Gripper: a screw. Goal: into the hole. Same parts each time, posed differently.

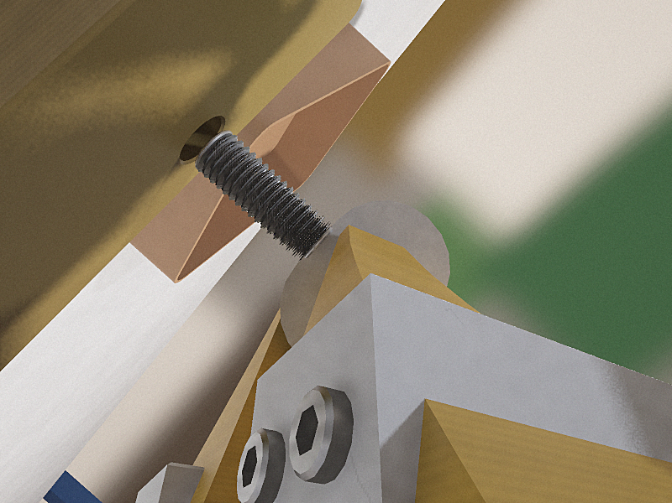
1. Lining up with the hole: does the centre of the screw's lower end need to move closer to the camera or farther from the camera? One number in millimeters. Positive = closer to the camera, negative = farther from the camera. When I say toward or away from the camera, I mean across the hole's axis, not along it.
-0.1
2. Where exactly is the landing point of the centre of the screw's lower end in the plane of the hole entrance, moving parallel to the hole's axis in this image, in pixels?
[202, 140]
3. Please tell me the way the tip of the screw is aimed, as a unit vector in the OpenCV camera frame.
[-0.74, -0.67, -0.02]

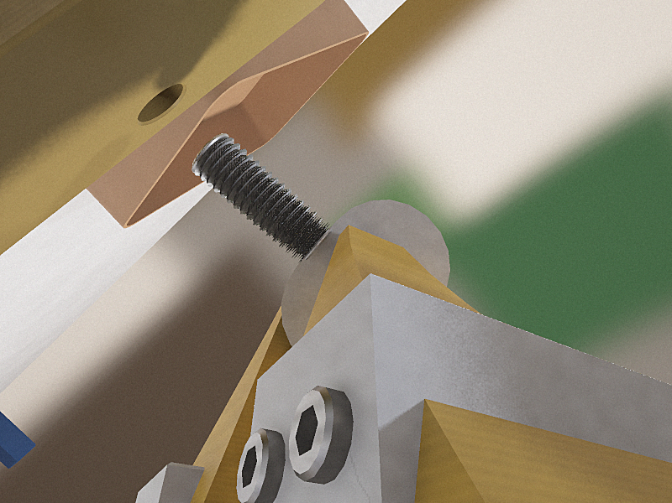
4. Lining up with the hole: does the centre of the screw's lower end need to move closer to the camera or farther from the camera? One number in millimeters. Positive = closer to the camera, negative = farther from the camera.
-4.0
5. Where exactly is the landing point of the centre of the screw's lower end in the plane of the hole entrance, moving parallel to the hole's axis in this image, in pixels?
[159, 95]
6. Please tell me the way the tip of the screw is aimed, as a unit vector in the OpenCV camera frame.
[-0.76, -0.65, -0.03]

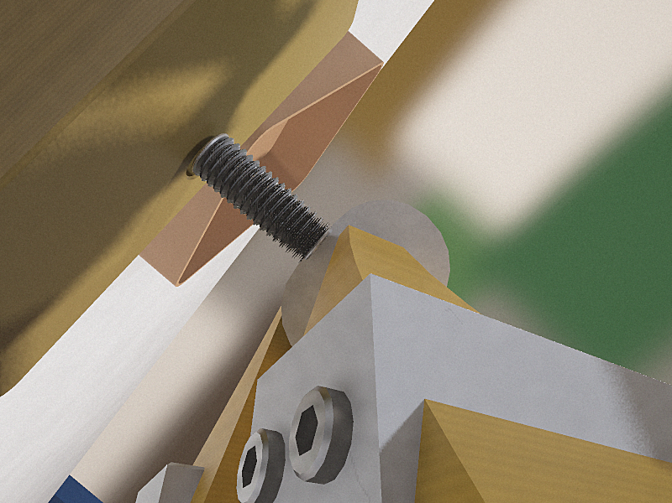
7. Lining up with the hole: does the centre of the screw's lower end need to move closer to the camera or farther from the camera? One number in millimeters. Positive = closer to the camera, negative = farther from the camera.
-4.3
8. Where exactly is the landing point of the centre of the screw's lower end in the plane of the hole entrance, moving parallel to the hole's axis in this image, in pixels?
[203, 147]
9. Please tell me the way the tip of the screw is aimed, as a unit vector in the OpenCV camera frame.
[-0.76, -0.65, -0.03]

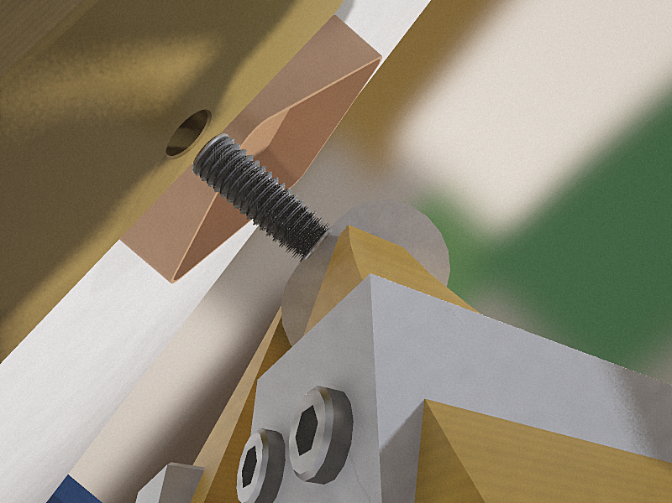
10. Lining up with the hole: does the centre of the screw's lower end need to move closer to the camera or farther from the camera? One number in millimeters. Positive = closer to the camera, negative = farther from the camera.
0.0
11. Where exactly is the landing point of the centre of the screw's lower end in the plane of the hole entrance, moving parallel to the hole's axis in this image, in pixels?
[189, 135]
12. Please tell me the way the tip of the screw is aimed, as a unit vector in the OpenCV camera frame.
[-0.76, -0.65, -0.03]

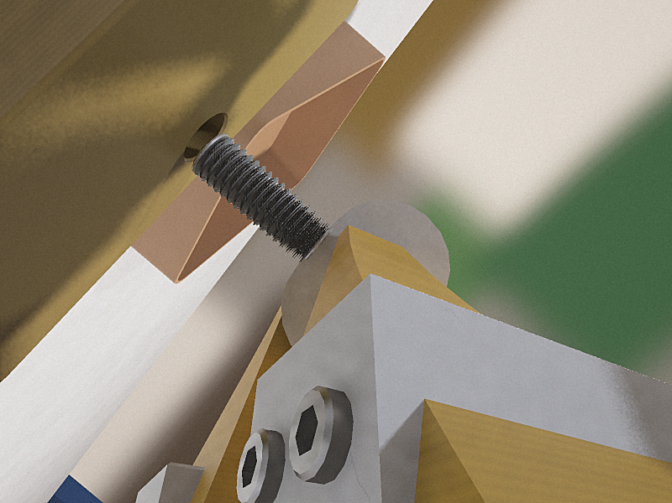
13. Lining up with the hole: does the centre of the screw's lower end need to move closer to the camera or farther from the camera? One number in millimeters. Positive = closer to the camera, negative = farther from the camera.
-0.5
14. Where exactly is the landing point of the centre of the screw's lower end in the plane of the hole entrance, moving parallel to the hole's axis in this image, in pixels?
[199, 144]
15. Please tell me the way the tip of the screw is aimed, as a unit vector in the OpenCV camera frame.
[-0.76, -0.65, -0.03]

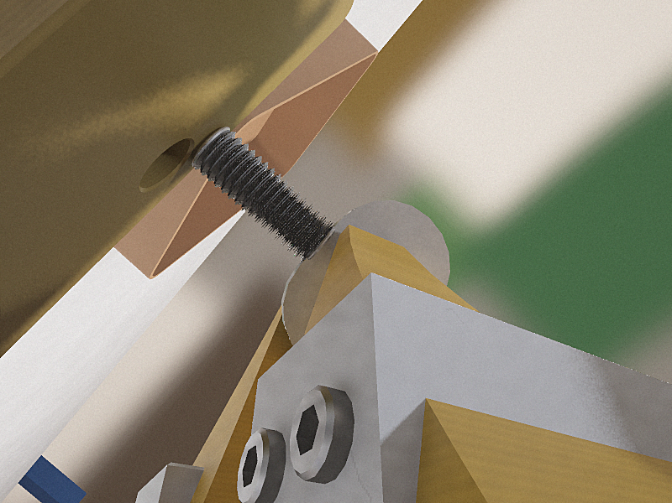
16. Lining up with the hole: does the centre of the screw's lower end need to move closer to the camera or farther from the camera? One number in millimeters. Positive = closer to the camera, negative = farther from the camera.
6.2
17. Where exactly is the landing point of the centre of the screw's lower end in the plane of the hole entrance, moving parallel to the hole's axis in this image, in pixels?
[208, 144]
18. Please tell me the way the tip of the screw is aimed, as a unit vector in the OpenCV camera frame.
[-0.74, -0.67, -0.11]

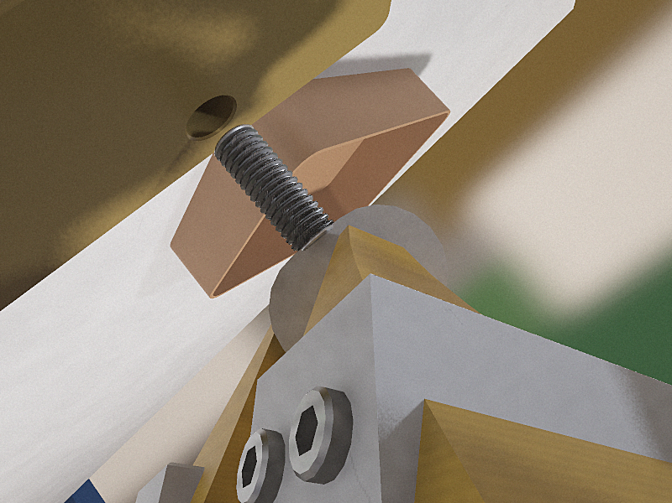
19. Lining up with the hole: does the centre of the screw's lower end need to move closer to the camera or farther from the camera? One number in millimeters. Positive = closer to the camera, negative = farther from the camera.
2.2
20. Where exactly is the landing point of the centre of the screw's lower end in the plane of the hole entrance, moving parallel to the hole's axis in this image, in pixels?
[218, 122]
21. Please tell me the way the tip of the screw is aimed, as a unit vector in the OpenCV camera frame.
[-0.64, -0.76, 0.14]

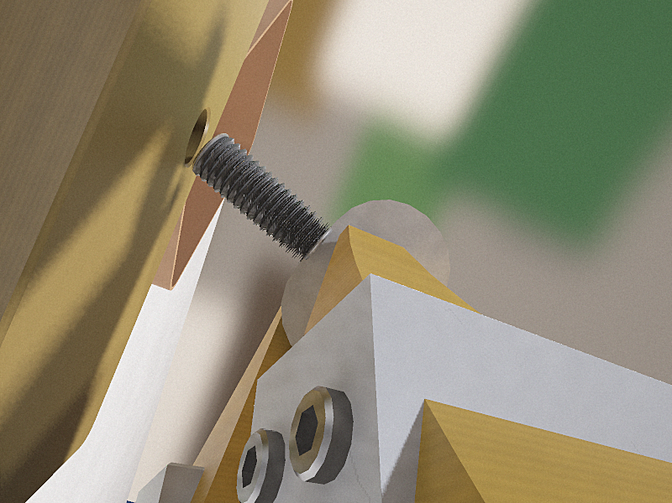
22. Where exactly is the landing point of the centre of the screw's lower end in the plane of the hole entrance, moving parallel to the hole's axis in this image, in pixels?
[194, 146]
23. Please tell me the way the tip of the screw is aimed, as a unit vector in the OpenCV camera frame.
[-0.76, -0.65, -0.03]
